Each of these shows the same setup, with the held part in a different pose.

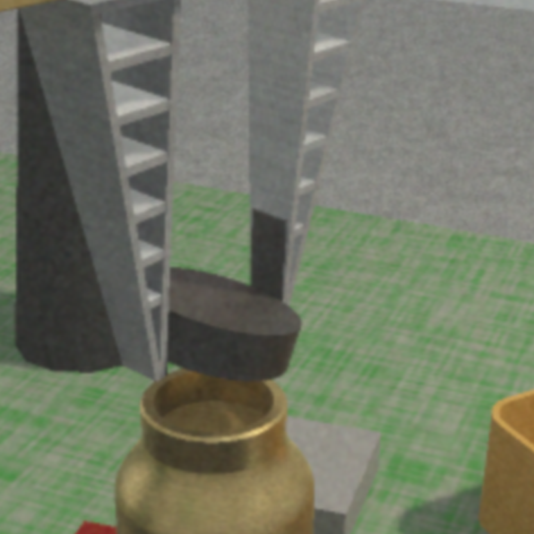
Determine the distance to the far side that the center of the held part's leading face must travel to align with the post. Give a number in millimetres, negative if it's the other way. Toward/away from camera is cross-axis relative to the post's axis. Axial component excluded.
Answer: -2
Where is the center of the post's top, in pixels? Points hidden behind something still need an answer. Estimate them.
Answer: (213, 399)

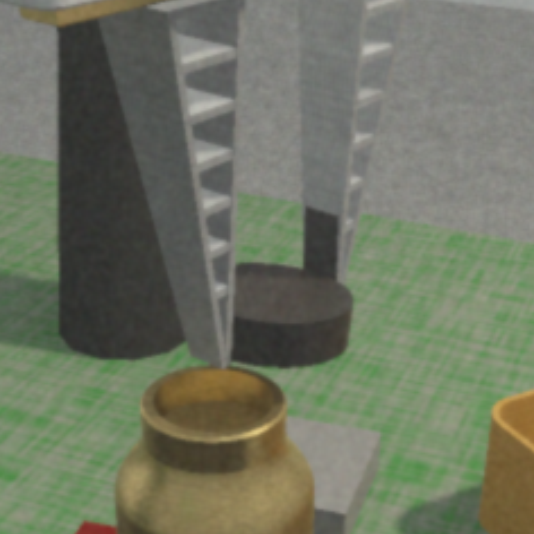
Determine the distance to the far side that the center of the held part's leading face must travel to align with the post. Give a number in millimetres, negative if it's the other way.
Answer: -17
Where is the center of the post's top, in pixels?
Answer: (213, 399)

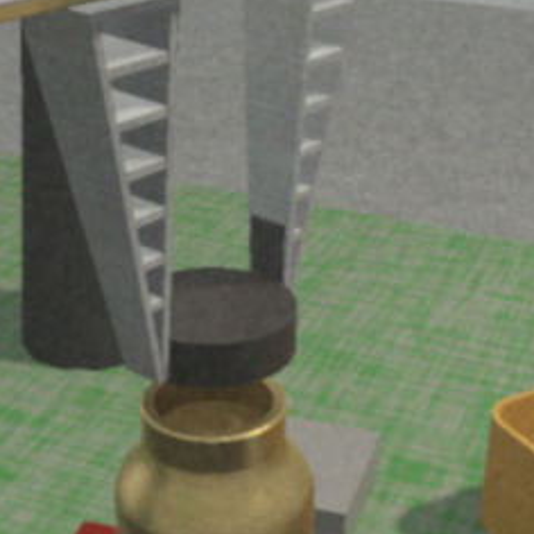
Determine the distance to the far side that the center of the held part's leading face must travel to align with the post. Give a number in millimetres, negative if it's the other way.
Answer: -6
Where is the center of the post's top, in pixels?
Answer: (213, 399)

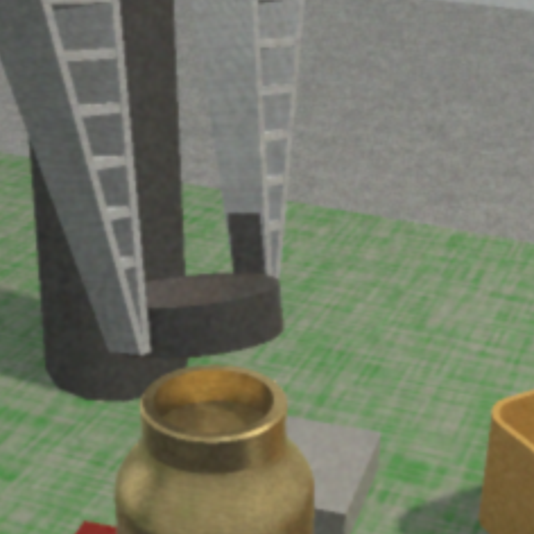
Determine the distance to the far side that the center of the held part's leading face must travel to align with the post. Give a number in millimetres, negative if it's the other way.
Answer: -3
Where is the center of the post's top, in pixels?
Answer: (213, 399)

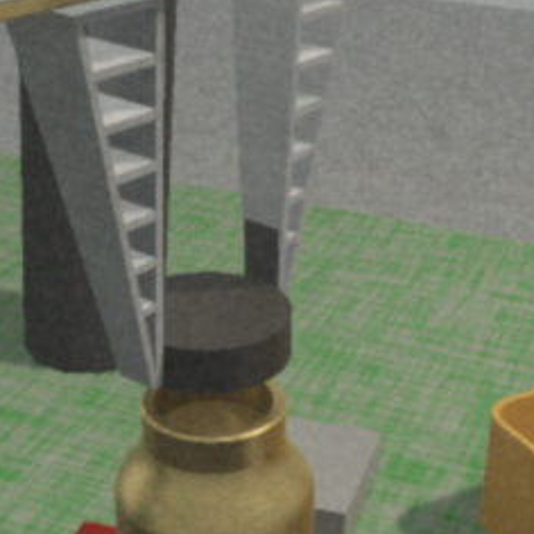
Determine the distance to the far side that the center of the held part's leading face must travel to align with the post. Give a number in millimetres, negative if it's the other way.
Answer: -4
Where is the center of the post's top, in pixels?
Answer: (213, 399)

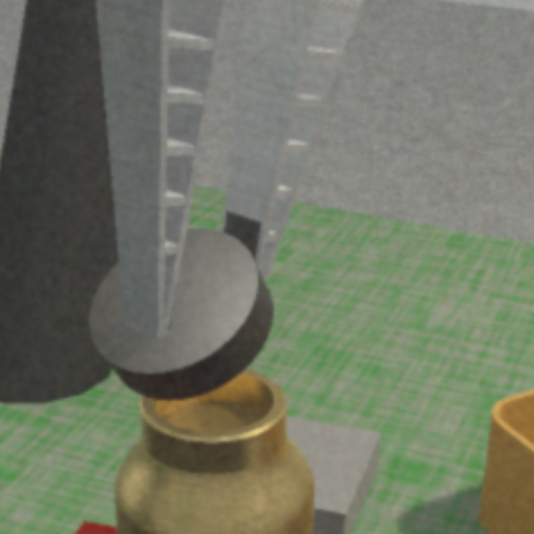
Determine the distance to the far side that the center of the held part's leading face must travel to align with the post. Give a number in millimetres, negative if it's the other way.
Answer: 0
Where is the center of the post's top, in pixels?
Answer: (213, 399)

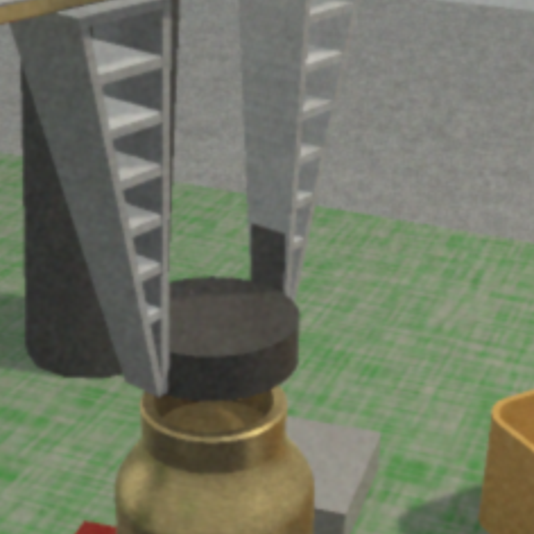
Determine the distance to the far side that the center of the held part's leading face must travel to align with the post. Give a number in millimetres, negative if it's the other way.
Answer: 0
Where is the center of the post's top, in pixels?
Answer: (213, 399)

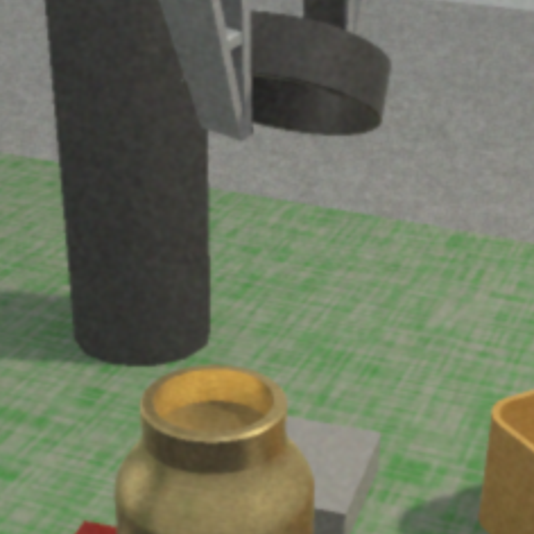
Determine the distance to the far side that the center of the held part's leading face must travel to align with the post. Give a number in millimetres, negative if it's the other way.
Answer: +12
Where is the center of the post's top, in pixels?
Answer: (213, 399)
